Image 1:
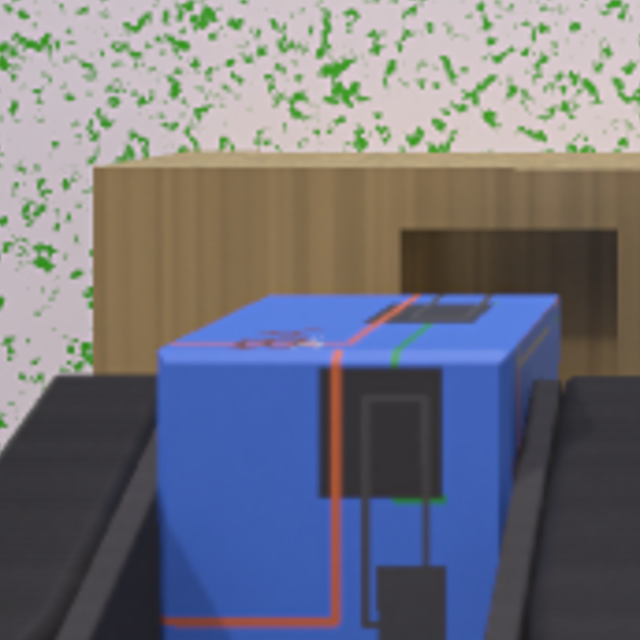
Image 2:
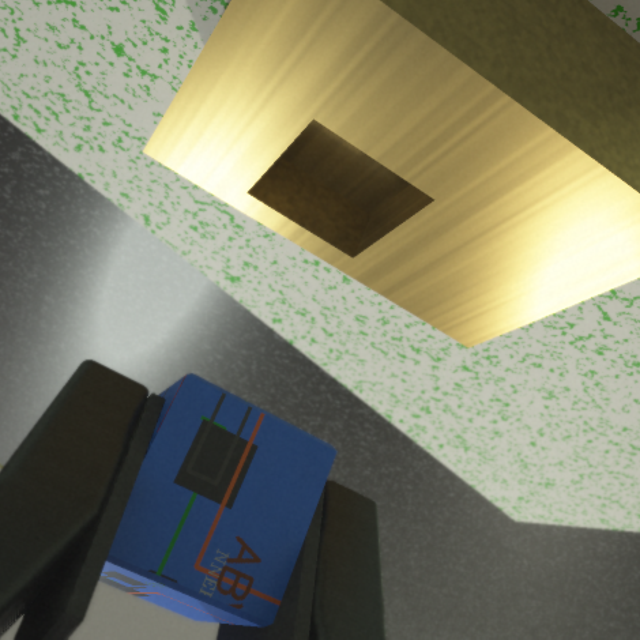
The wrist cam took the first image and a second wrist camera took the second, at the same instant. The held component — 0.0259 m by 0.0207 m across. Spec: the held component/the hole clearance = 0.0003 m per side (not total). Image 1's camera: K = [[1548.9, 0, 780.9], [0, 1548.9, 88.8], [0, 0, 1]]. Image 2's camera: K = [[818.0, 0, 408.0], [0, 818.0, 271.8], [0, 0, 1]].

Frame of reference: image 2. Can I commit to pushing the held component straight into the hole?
Yes. It's lined up and straight, so guide it straight in.

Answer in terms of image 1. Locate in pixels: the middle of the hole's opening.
(509, 363)

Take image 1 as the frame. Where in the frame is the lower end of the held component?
(417, 471)

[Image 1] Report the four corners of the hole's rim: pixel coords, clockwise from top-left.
(400, 228), (618, 229), (617, 498), (400, 497)

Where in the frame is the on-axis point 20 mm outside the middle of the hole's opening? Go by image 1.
(470, 410)

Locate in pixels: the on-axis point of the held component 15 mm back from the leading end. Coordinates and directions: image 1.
(363, 536)

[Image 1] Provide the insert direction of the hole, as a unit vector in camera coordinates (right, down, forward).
[-0.01, -0.02, 1.00]

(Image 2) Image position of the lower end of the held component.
(230, 427)

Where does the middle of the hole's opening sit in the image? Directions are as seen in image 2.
(335, 196)

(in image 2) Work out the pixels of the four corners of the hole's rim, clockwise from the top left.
(313, 118), (435, 199), (353, 258), (246, 193)

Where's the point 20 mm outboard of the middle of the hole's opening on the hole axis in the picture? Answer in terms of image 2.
(287, 301)

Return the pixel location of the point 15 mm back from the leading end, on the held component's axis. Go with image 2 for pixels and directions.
(179, 537)

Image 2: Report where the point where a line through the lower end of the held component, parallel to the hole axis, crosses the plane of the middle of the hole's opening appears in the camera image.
(335, 196)

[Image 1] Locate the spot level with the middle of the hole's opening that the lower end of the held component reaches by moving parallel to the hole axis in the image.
(509, 362)
